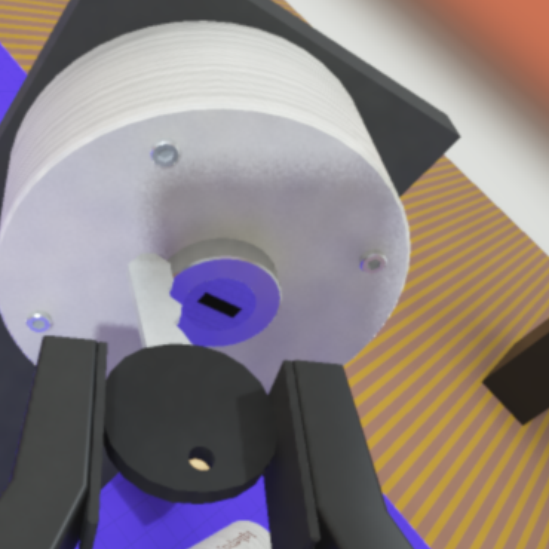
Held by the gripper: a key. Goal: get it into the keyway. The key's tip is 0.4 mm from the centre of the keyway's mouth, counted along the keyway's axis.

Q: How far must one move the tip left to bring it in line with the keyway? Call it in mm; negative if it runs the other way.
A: -12.9
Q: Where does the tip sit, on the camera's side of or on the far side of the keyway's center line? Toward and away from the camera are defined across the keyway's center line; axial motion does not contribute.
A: Camera's side
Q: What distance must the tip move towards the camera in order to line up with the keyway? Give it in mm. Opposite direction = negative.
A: -14.8
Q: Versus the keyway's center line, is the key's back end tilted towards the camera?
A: No
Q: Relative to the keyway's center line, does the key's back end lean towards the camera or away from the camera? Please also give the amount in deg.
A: 5° away
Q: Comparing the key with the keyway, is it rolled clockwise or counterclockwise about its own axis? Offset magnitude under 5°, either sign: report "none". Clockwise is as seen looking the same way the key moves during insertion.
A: Counterclockwise
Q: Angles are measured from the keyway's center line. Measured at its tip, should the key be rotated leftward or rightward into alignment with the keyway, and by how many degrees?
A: Rightward, 7°
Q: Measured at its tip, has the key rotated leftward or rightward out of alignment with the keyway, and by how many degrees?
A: Leftward, 7°
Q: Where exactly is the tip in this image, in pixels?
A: [146, 257]
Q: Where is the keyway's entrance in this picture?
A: [219, 305]
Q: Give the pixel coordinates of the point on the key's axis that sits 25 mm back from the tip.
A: [173, 362]
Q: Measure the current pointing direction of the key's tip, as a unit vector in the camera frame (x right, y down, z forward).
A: [-0.16, -0.72, 0.68]
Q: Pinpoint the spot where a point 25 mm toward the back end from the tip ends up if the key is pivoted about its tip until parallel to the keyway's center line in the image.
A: [153, 355]
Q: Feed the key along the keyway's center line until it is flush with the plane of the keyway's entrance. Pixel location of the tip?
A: [146, 256]
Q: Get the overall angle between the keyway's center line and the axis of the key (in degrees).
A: 9
